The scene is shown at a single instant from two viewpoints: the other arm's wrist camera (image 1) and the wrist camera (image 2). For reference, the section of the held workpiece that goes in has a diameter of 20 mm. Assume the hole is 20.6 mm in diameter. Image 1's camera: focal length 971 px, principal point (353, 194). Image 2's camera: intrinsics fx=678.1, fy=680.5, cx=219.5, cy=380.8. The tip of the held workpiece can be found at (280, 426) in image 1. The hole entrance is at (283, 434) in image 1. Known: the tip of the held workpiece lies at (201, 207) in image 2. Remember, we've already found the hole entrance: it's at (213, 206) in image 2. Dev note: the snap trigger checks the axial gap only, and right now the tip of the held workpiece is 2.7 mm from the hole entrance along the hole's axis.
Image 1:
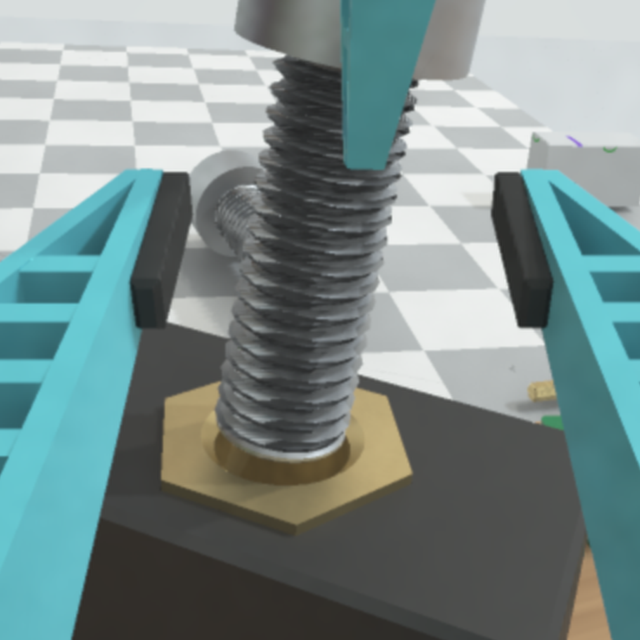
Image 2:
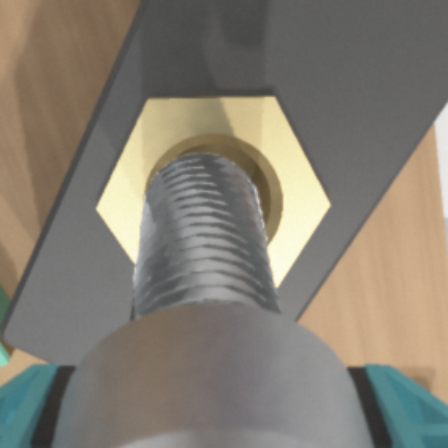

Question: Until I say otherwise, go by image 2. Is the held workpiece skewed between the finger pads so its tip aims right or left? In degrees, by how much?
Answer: 2 degrees left
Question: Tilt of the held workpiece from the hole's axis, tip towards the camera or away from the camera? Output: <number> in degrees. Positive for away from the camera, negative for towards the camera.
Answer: -6
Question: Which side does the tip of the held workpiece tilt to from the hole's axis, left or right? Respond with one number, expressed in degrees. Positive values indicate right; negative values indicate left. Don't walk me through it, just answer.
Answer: -2
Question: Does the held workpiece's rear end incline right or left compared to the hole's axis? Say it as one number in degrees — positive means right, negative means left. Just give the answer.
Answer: 2
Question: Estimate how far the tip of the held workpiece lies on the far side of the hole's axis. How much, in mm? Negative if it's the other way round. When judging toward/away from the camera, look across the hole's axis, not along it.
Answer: -1
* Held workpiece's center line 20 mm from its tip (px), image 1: (303, 304)
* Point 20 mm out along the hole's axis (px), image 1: (291, 315)
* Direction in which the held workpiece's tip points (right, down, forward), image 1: [-0.19, 0.94, 0.29]
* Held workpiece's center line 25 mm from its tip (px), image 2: (204, 279)
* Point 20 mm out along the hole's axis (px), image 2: (213, 247)
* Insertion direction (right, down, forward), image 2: [-0.01, -0.52, 0.85]
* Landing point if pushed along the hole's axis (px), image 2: (201, 202)
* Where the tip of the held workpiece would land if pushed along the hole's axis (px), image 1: (279, 442)
